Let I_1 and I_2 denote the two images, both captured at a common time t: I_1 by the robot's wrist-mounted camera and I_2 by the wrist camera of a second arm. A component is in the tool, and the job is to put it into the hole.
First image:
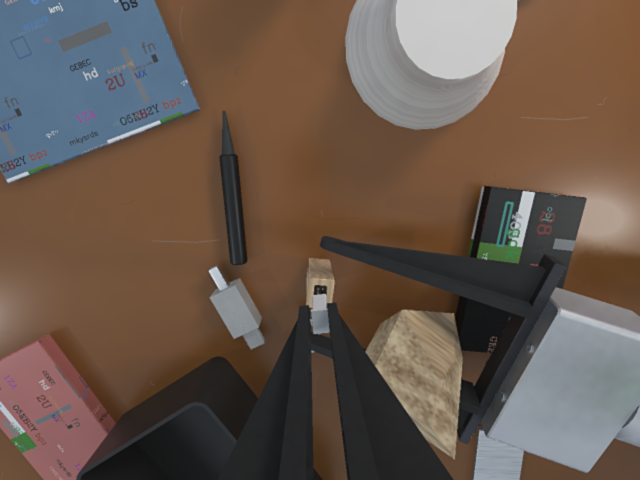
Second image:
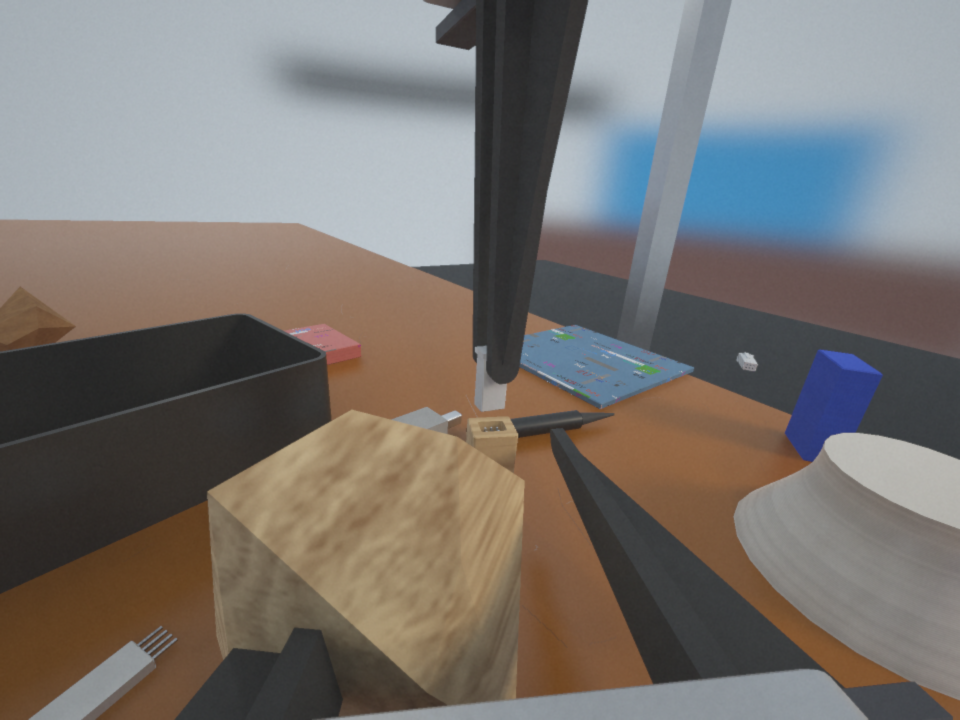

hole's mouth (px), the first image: [320, 294]
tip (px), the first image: [320, 303]
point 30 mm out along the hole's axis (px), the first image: [321, 315]
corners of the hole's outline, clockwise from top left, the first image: [314, 284], [327, 285], [325, 303], [312, 302]
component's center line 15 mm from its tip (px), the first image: [320, 314]
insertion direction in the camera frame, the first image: [-0.03, -0.21, 0.98]
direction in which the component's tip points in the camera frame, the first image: [0.00, -0.20, 0.98]
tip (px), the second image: [489, 406]
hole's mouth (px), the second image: [492, 426]
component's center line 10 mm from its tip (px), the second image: [491, 383]
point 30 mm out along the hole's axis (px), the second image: [498, 358]
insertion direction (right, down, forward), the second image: [-0.07, 0.92, 0.38]
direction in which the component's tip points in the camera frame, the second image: [-0.06, 0.93, 0.35]
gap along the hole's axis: 9.3 mm
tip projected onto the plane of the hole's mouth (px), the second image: [487, 426]
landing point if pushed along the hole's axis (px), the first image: [319, 297]

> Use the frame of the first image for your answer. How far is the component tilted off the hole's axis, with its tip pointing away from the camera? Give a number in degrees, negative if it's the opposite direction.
0

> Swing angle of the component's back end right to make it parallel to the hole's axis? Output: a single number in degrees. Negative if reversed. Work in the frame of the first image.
1

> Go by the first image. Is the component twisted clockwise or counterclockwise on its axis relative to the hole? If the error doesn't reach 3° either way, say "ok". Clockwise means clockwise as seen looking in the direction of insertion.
counterclockwise

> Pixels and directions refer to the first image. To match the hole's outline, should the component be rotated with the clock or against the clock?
with

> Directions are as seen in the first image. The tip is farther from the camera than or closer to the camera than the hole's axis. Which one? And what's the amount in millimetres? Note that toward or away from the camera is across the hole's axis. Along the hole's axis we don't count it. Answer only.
1.9 mm farther

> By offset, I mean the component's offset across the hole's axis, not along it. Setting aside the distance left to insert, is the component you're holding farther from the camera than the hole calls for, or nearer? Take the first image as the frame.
Farther
